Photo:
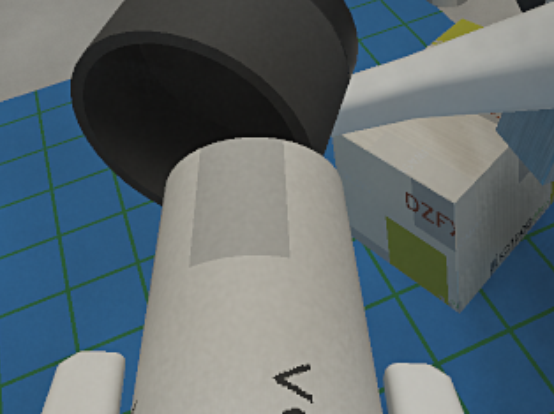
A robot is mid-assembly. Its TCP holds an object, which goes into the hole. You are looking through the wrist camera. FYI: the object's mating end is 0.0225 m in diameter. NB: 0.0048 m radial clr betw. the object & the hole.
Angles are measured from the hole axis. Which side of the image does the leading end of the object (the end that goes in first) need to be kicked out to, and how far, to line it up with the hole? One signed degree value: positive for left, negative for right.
-20°
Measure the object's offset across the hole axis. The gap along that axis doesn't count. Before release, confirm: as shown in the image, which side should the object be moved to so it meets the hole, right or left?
Left
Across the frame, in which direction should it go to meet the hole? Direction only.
left
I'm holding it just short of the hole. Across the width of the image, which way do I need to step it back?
To the left.
